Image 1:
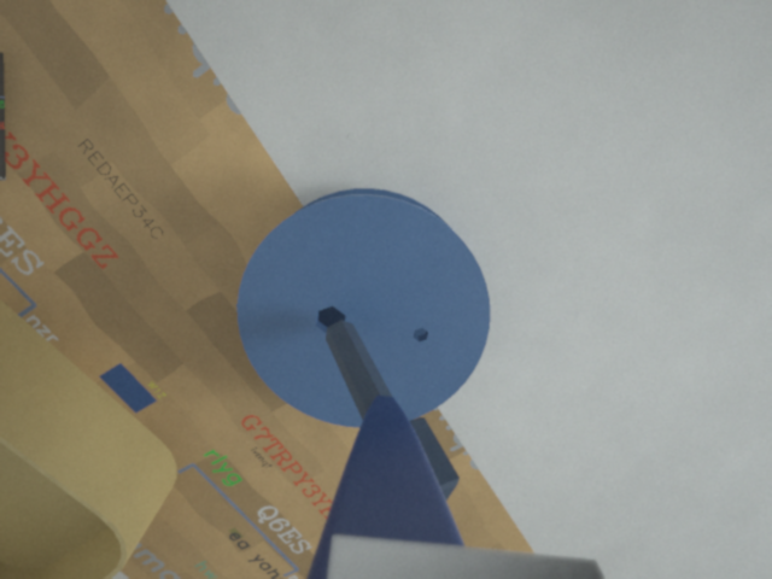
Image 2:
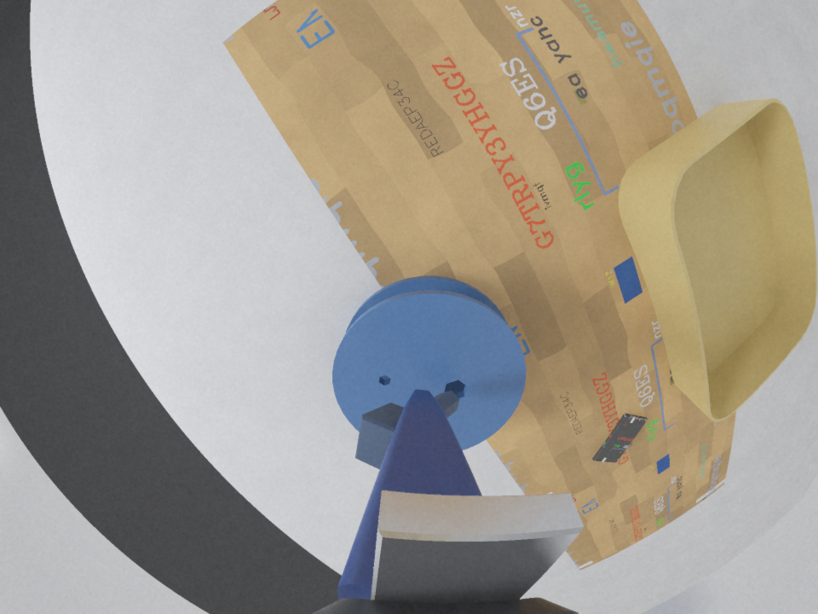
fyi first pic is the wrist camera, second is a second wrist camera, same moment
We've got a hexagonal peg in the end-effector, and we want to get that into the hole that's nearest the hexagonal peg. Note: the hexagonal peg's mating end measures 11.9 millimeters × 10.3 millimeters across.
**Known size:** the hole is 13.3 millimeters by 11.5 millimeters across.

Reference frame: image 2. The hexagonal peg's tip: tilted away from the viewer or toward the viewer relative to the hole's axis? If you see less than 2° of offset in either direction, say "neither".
away
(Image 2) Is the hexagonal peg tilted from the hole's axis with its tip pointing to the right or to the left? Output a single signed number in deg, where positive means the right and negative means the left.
20
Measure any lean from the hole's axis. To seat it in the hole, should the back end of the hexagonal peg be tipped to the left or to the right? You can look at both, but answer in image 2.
right
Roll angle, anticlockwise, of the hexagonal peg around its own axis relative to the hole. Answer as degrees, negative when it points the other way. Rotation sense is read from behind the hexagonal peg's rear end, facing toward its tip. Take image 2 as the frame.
2
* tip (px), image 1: (339, 331)
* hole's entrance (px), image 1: (330, 320)
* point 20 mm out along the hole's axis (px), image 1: (324, 343)
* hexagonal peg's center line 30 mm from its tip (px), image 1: (370, 393)
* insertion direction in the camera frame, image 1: [0.00, -0.35, 0.94]
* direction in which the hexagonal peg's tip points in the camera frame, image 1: [-0.41, -0.63, 0.66]
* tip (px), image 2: (448, 401)
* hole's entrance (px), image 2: (455, 390)
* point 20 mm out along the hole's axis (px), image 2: (459, 414)
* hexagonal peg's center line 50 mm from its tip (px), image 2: (403, 431)
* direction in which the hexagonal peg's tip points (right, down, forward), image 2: [0.41, 0.03, 0.91]
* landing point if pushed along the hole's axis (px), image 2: (447, 390)
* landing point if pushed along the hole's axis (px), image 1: (341, 320)
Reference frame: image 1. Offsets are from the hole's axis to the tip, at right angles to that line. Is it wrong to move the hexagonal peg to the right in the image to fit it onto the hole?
Yes
